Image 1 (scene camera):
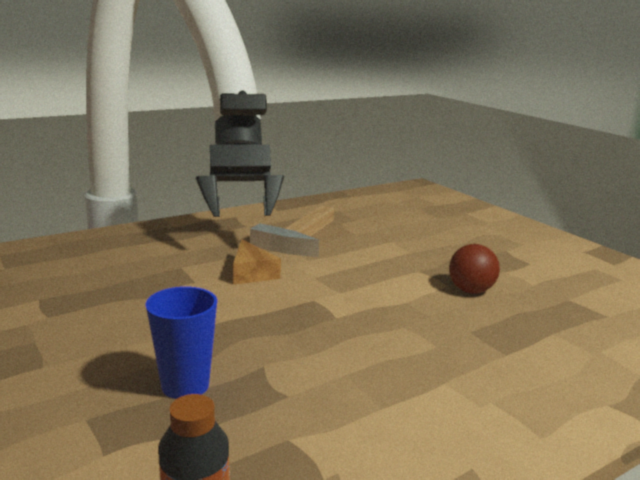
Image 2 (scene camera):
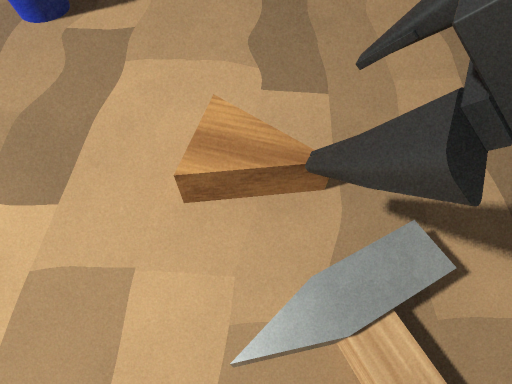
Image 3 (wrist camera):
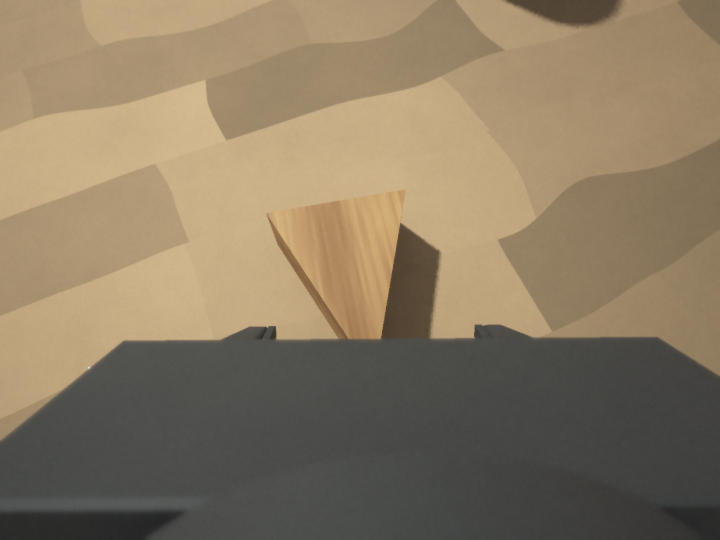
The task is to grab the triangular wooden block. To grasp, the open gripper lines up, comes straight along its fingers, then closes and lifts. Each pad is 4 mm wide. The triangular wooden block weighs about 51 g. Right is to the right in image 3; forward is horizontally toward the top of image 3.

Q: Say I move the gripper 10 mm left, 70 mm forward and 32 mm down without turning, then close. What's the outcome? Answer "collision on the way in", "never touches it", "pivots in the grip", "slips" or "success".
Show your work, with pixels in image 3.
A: Open fingertips: (277, 203) and (417, 202)
Their height above the table: 36 mm
Way in: clear.
Between the pads: nothing. They close 6 mm short of it.
Answer: never touches it

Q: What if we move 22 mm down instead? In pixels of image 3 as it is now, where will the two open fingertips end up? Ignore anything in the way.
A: (286, 350) and (460, 348)

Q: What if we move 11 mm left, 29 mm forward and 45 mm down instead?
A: (273, 297) and (416, 296)
